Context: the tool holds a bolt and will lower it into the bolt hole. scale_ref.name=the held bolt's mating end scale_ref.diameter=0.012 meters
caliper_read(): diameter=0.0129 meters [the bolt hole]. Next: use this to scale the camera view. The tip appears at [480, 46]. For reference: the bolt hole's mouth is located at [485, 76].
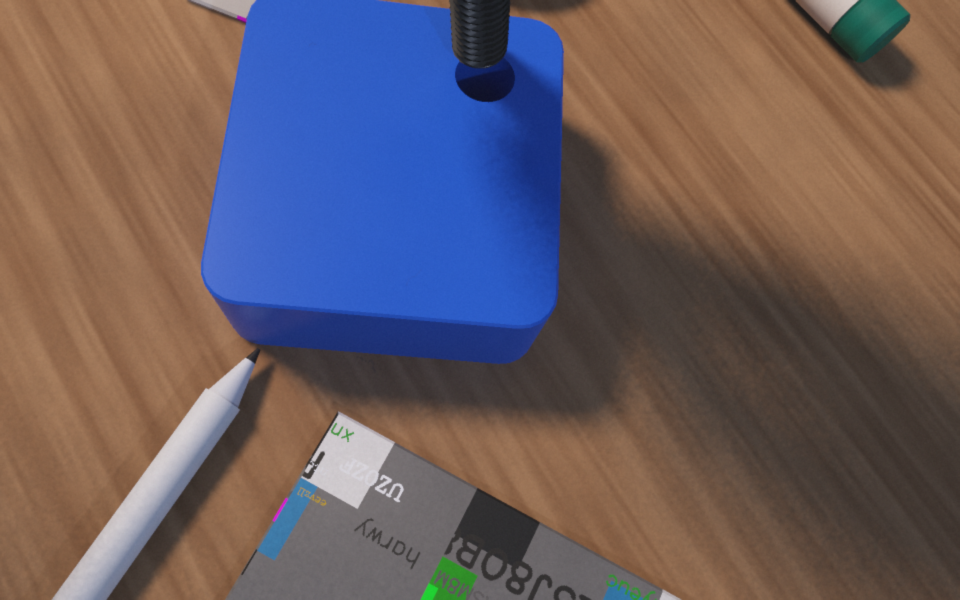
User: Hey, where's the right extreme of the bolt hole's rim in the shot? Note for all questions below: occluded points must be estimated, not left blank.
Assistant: [514, 81]

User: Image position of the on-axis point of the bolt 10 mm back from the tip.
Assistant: [480, 14]

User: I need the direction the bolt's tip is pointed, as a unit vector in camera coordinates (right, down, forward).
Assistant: [0.00, 0.32, 0.95]

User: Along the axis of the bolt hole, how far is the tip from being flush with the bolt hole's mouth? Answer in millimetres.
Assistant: 4.3 mm

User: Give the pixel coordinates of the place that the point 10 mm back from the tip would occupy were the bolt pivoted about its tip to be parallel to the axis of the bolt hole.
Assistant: [485, 14]

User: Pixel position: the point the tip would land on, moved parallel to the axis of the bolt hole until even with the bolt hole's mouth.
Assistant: [477, 58]

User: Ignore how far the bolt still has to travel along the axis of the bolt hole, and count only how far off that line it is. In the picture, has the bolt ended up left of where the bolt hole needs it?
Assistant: Yes

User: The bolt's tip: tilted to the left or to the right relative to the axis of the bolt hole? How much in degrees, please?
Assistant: right, 6°

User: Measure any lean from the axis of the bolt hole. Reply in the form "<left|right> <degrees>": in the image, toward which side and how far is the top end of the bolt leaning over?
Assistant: left 6

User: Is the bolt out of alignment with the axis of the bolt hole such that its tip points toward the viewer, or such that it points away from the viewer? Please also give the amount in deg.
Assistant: away, 1°

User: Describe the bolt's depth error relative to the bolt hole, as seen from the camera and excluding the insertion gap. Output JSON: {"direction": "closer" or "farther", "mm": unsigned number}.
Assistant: {"direction": "farther", "mm": 4.0}

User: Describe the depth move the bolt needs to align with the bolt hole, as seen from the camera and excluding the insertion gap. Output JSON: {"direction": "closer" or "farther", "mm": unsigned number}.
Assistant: {"direction": "closer", "mm": 4.0}
